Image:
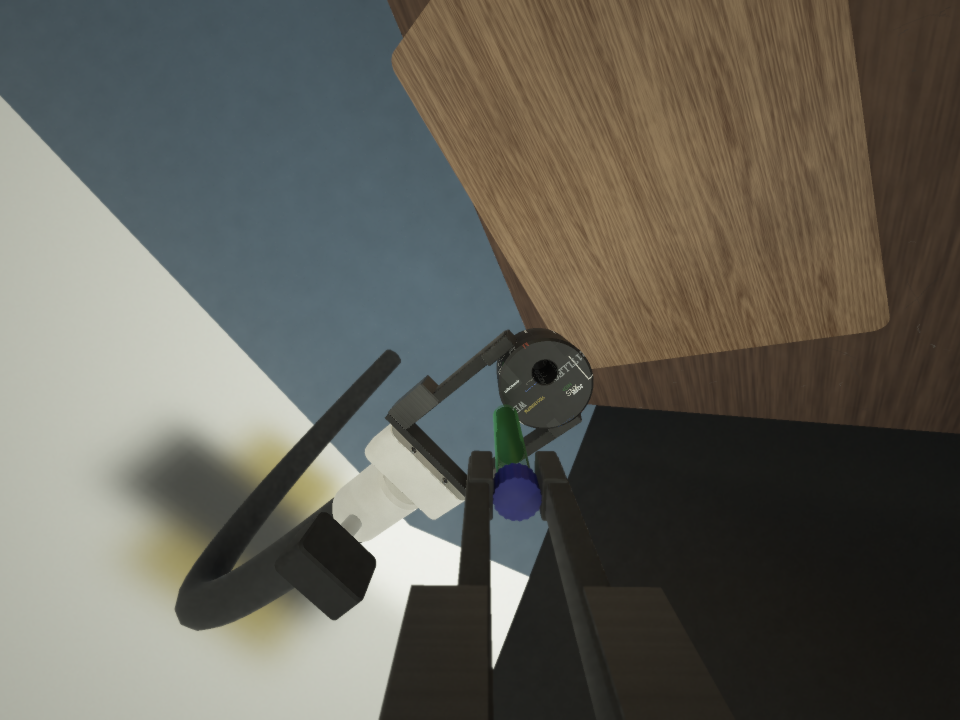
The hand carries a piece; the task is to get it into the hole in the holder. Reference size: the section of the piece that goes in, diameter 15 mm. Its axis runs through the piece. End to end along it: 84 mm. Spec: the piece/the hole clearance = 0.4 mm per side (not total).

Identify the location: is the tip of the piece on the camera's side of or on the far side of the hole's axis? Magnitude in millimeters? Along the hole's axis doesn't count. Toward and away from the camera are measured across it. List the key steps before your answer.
Tip at [505, 415], hole at [545, 372]
Gap along the axis ≈ 11.9 mm
Pushed straight in, it lands at [504, 408]
Its miss has a component of 21.6 px away from the camera
Scale that way ≈ 1.52 px/mm
Offset = 21.6 / 1.52 = 14.2 mm
Answer: far side, 14.2 mm

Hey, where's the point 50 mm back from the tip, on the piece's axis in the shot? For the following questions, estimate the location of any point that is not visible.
[511, 455]

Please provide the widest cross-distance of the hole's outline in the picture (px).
26 px

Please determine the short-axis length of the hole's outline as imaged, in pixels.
24 px

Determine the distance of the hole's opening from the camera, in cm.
22.9 cm

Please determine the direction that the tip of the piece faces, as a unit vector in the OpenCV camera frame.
[0.01, -0.23, 0.97]

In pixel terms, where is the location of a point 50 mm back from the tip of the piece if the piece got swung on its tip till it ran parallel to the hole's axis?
[511, 455]
